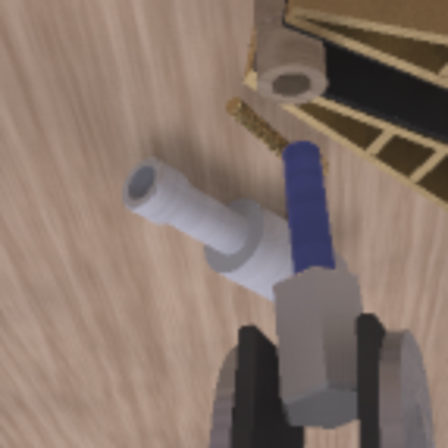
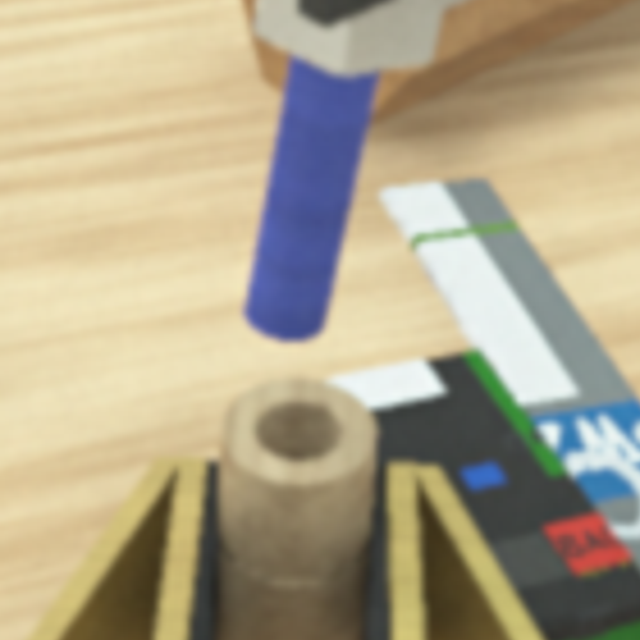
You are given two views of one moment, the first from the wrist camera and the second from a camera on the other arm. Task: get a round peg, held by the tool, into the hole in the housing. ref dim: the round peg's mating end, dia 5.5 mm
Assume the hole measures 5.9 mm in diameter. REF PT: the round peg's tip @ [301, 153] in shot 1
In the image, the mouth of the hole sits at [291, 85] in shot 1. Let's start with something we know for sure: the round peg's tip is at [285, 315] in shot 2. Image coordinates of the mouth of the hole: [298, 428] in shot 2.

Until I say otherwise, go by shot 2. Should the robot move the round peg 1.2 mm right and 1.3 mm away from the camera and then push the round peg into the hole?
No. Tilt the round peg's back end 7° left, pivoting on its tip. Then make that move, and guide it straight in.
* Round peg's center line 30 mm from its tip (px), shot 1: [323, 351]
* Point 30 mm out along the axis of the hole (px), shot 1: [304, 276]
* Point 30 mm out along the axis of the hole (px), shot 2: [313, 53]
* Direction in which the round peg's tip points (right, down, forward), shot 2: [-0.18, 0.86, 0.48]
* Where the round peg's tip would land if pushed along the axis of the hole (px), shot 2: [280, 441]
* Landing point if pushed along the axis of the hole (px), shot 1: [296, 91]
